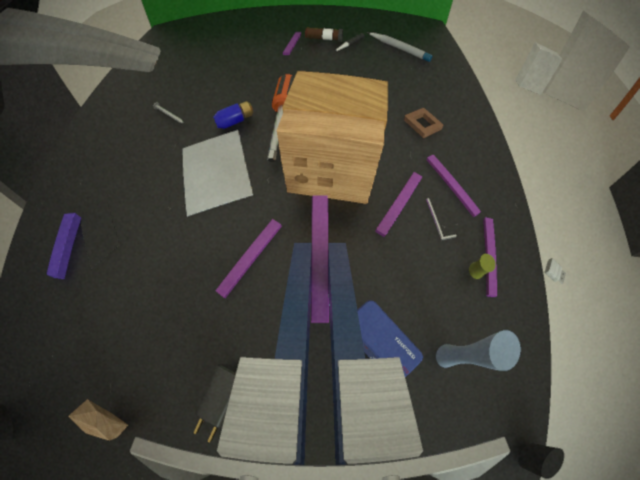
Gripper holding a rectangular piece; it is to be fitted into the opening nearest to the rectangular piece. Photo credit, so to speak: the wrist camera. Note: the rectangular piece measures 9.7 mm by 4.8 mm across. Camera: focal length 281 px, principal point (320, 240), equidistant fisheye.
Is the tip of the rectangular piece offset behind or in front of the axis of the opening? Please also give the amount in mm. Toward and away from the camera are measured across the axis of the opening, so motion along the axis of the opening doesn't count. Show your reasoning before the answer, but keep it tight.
Tip at (320, 197), opening at (325, 165)
Gap along the axis ≈ 24.2 mm
Pushed straight in, it lands at (325, 168)
Its miss has a component of 3.4 px away from the viewer
Scale that way ≈ 0.88 px/mm
Offset = 3.4 / 0.88 = 3.9 mm
Answer: behind, 3.9 mm
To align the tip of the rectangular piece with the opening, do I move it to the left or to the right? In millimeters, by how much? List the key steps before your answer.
Tip at (320, 197), opening at (325, 165)
Gap along the axis ≈ 24.2 mm
Pushed straight in, it lands at (325, 168)
Its miss has a component of 0.8 px to the right
Scale that way ≈ 1.44 px/mm
Offset = 0.8 / 1.44 = 0.6 mm
Answer: left, 0.6 mm
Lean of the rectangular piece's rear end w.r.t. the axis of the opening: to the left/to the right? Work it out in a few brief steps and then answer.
Tip at (320, 197)
50 mm back along its center line: (320, 271)
If it were straight, that would be at (305, 270)
The difference has a component of 14.2 px to the right
At about 1.72 px/mm, that's 14.2 / 1.72 = 8.3 mm
Its rear end leans asin(8.3 / 50) = 10° that way, so its tip points to the left
Answer: right
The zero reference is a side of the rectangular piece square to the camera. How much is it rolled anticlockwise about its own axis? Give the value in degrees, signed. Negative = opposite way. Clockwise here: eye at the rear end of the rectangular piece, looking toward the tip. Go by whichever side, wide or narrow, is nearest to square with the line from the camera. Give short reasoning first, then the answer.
Across its tip, its midline runs from (312, 197) to (327, 197)
Square to the camera, that would run from (312, 197) to (327, 197)
So it's rolled about 0°
Answer: 0
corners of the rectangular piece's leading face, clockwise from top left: (312, 195), (327, 195), (327, 199), (312, 199)
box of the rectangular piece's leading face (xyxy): [312, 195, 327, 199]
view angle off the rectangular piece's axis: 58°
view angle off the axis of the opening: 52°
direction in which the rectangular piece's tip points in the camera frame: [0.00, -0.92, 0.40]
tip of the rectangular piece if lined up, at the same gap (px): (319, 194)
